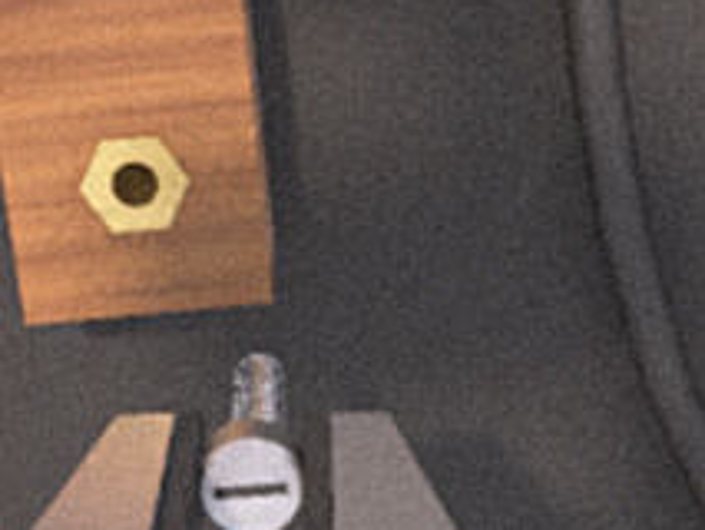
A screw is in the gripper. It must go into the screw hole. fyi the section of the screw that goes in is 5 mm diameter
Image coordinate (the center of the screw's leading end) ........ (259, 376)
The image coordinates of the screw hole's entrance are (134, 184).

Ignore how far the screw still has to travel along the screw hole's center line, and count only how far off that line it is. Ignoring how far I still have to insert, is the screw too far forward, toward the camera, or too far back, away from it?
It's too far back.

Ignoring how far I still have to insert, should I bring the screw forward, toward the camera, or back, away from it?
I should bring it forward.

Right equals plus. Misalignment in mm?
16 mm

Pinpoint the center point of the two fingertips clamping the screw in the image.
(254, 459)

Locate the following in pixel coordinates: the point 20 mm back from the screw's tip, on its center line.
(252, 468)

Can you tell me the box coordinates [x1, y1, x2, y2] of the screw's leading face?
[235, 353, 283, 398]

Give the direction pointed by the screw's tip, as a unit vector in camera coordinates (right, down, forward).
[0.01, -0.32, 0.95]

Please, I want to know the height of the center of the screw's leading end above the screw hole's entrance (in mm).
22 mm

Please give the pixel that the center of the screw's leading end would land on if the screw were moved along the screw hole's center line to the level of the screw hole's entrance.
(263, 296)

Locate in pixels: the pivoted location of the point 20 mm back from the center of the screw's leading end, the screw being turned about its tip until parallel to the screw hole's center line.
(255, 468)

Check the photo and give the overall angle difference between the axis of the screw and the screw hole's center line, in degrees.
1°
